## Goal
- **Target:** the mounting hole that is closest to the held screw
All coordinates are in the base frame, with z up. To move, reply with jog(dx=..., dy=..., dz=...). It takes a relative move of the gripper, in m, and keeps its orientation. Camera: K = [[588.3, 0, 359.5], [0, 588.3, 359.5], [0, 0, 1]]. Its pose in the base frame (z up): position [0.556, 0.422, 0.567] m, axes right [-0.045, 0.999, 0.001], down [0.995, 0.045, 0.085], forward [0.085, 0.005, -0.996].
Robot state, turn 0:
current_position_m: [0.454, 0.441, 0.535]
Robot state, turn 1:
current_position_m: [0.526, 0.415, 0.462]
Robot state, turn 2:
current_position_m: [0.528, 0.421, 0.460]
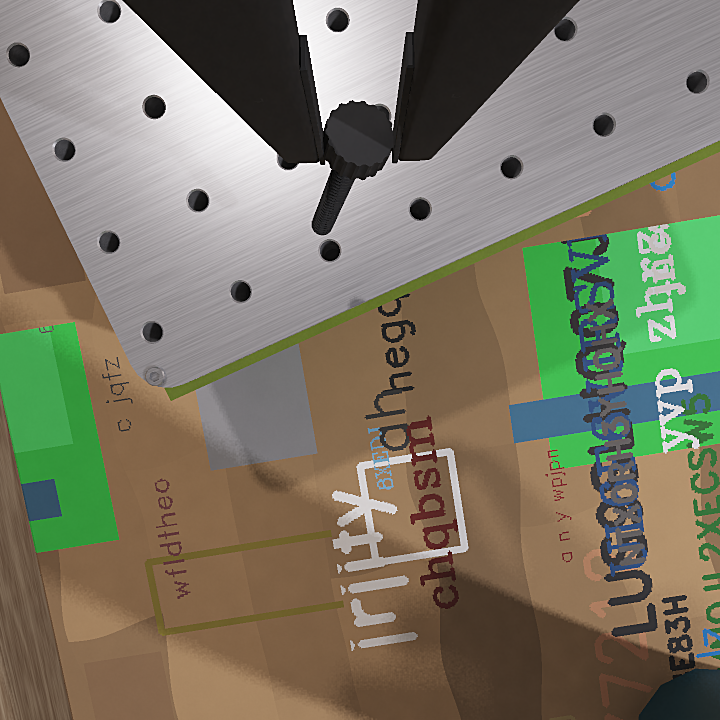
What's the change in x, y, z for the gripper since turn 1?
[0.002, 0.006, -0.002]

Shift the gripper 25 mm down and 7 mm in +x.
jog(dx=0.007, dy=0.000, dz=-0.025)
